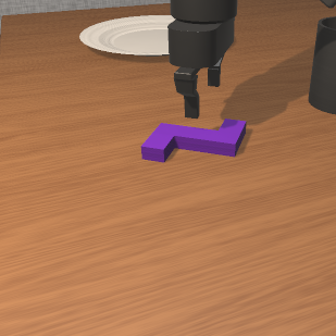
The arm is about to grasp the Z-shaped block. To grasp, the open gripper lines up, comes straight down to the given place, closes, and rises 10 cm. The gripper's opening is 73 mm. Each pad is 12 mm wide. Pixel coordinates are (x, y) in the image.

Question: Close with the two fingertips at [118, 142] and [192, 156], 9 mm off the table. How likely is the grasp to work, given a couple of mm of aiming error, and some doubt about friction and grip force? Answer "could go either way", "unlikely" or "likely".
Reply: likely
